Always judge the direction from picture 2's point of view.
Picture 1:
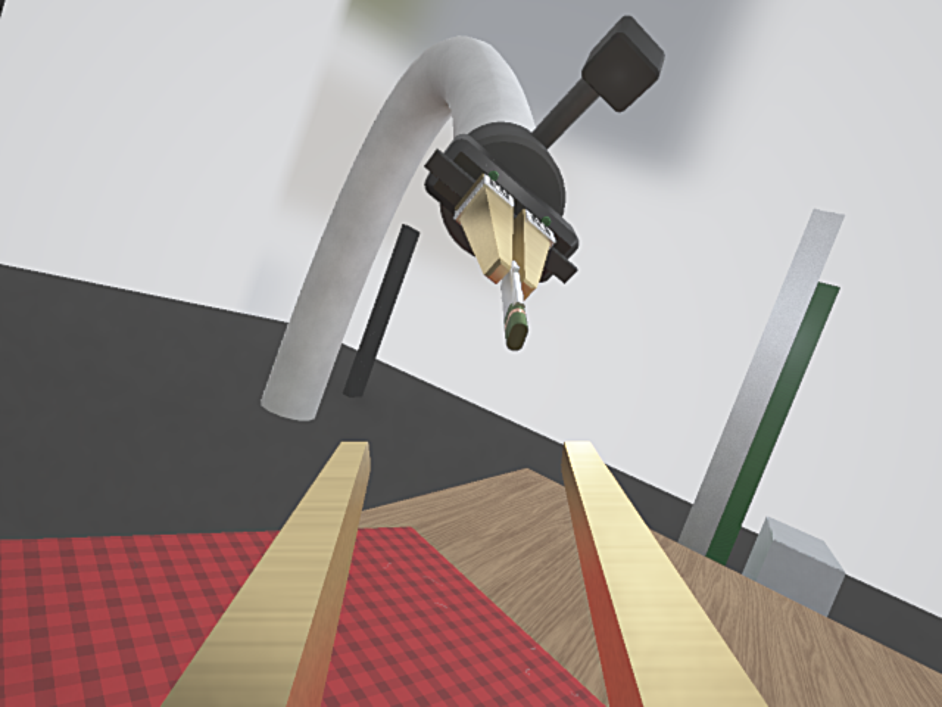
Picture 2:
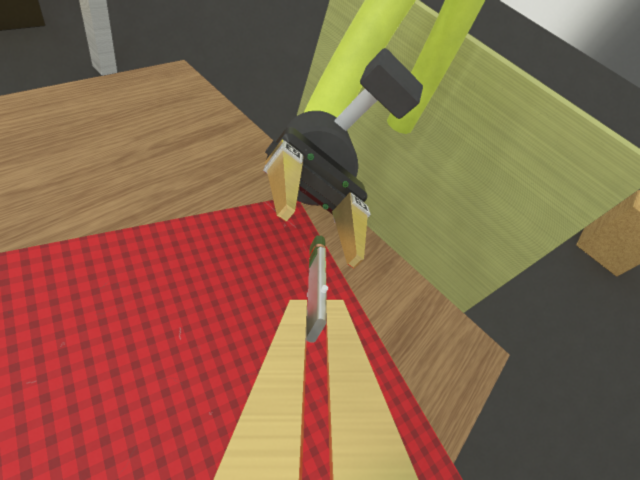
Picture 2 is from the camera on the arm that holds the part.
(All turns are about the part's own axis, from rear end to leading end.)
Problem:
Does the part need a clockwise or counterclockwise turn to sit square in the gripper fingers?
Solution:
counterclockwise
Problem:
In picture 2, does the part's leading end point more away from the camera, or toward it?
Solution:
away
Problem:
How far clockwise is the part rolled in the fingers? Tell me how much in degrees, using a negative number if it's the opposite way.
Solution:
24
